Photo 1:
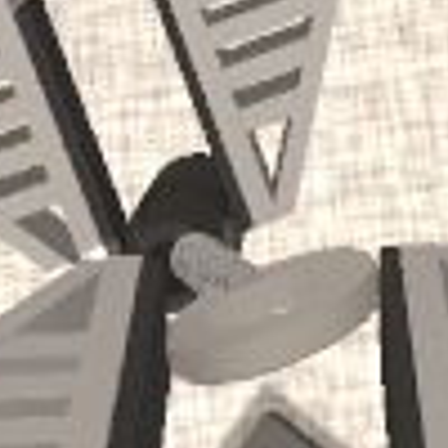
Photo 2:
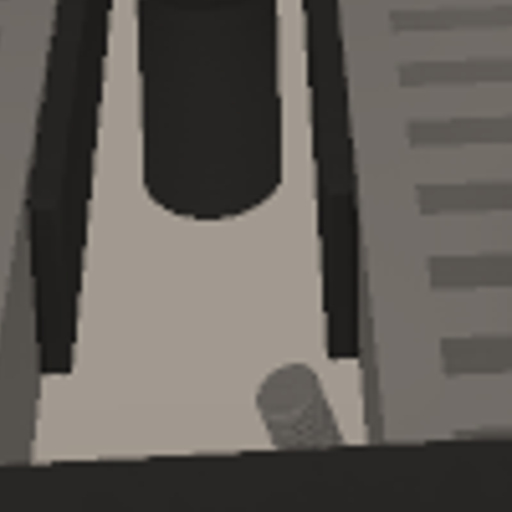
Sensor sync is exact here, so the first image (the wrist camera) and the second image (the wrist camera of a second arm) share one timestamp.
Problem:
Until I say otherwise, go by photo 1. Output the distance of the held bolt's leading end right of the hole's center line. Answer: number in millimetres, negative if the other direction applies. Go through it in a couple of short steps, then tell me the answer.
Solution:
Leading end at (193, 256), hole at (171, 268)
Gap along the axis ≈ 11.9 mm
Pushed straight in, it lands at (204, 227)
Its miss has a component of 32.1 px right
Scale that way ≈ 11.44 px/mm
Offset = 32.1 / 11.44 = 2.8 mm
Answer: 2.8
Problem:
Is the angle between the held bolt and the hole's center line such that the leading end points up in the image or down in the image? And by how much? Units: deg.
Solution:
2° down
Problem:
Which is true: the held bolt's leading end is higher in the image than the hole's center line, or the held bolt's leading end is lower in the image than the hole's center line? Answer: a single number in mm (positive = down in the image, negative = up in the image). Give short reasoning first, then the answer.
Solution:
Leading end at (193, 256), hole at (171, 268)
Gap along the axis ≈ 11.9 mm
Pushed straight in, it lands at (204, 227)
Its miss has a component of 41.1 px up in the image
Scale that way ≈ 11.52 px/mm
Offset = 41.1 / 11.52 = 3.6 mm
Answer: -3.6
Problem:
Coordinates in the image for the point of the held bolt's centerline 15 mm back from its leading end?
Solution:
(244, 292)
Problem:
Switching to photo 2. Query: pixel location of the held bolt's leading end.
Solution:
(286, 389)
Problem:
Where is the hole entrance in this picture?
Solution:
(213, 181)
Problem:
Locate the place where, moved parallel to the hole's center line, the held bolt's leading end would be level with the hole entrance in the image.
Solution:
(280, 202)
